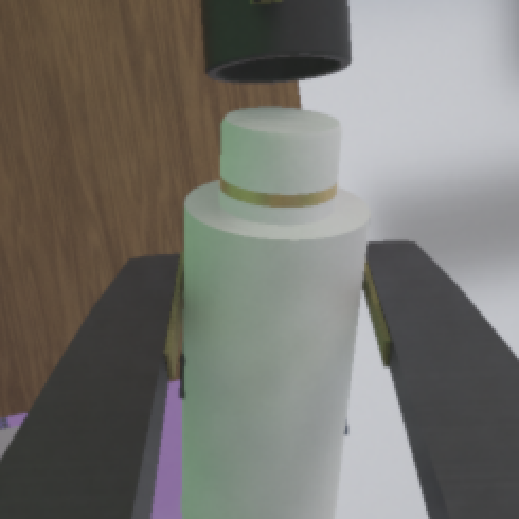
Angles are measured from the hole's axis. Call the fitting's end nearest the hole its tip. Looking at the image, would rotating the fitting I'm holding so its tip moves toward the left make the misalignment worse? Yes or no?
No
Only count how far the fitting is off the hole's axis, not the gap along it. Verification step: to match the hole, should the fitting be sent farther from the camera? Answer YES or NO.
YES
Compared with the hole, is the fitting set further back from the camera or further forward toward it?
Further forward
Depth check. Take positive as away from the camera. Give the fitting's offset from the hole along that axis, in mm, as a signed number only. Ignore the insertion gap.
-6.4
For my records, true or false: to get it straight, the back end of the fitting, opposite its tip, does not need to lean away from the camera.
True
